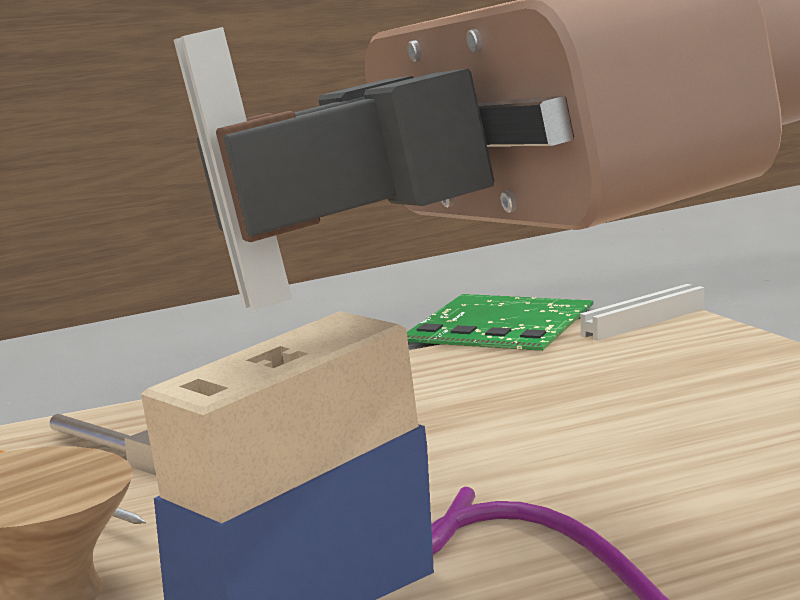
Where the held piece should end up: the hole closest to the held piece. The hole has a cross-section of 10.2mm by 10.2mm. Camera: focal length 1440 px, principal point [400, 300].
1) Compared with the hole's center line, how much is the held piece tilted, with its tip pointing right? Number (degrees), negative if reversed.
+5.5
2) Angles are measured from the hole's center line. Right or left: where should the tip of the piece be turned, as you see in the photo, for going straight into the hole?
left
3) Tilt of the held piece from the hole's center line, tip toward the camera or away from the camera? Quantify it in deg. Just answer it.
Toward, 8.3°
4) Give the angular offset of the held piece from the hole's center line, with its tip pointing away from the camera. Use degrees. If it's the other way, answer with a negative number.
-8.3
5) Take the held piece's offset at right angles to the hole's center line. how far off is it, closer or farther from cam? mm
farther, 1.2 mm
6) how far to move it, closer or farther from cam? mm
closer, 1.2 mm
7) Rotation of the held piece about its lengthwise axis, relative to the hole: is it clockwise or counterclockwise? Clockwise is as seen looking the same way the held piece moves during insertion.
Clockwise
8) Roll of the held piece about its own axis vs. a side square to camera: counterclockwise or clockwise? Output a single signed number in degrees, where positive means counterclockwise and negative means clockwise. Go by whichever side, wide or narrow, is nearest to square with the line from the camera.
+14.9
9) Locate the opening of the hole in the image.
[277, 356]
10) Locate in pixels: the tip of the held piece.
[267, 303]
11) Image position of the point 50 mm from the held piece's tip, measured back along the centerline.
[210, 81]
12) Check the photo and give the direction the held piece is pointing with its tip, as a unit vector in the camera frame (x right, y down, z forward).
[0.23, 0.96, 0.17]
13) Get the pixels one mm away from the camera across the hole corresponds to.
1.5
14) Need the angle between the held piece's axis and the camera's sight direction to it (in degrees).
81.3°
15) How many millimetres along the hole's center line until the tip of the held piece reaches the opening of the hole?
12.4 mm
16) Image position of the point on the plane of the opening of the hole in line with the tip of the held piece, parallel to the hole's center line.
[275, 355]
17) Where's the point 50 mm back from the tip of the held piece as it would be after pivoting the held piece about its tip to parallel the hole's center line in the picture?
[232, 79]
